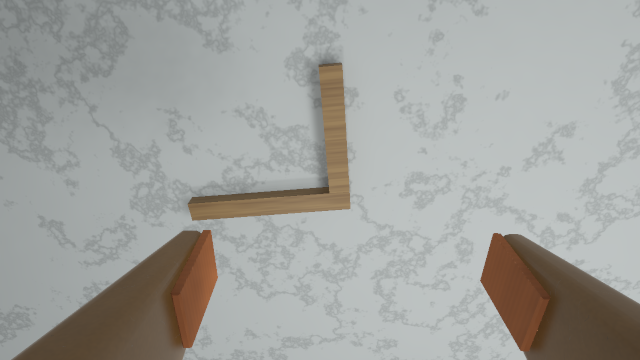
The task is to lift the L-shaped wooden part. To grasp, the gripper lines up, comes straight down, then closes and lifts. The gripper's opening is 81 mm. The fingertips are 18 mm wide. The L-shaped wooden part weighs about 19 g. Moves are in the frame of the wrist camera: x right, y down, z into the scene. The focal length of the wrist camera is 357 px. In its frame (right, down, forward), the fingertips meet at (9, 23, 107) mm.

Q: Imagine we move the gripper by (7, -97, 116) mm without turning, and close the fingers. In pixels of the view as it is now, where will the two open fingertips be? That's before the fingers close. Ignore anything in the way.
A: (280, 59) and (410, 61)

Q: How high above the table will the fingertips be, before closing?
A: 4 mm

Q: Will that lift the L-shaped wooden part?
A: Yes
